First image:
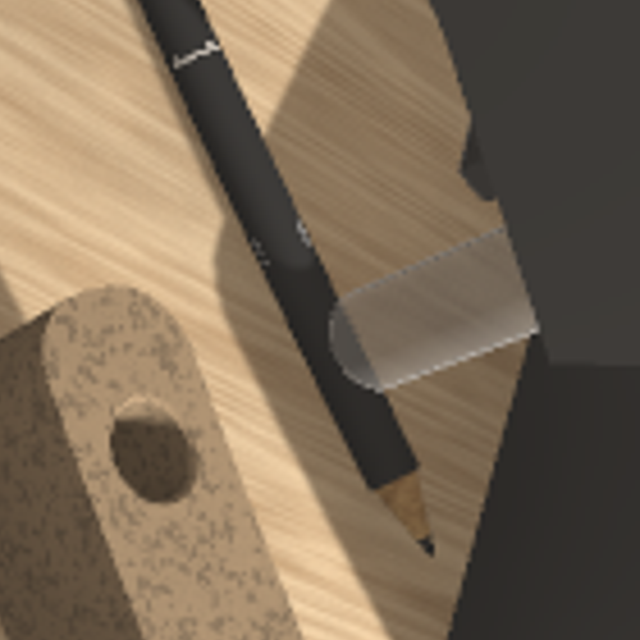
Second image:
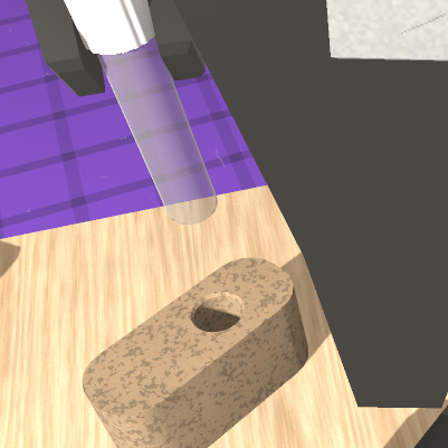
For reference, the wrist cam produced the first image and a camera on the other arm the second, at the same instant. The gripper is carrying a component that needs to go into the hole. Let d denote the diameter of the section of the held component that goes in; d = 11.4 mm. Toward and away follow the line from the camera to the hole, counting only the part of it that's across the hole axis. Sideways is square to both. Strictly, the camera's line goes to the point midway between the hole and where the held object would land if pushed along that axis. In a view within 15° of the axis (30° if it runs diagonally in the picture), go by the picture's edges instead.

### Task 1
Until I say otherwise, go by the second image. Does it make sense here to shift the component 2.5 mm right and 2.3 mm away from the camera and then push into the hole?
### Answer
Not yet. That move goes the wrong way. Swing the component's tail end 3° right, pivoting on its tip. Move the component 2.5 mm left and 2.3 mm away from the camera. Then guide it straight in.
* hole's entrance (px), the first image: [154, 449]
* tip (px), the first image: [363, 342]
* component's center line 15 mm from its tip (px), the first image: [460, 303]
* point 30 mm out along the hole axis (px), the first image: [317, 372]
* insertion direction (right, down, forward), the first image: [-0.79, 0.33, 0.52]
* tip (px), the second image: [193, 209]
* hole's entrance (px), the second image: [217, 311]
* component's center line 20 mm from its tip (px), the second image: [163, 135]
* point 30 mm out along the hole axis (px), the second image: [187, 223]
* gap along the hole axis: 35.2 mm
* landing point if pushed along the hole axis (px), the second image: [229, 314]
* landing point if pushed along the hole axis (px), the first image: [169, 434]
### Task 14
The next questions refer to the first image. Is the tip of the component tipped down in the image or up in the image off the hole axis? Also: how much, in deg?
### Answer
2° up
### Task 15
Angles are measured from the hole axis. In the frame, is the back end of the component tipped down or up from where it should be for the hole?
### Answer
down
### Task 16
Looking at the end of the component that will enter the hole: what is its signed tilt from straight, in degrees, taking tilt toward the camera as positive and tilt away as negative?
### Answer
-2°
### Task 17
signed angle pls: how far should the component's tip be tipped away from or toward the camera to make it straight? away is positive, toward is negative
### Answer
-2°
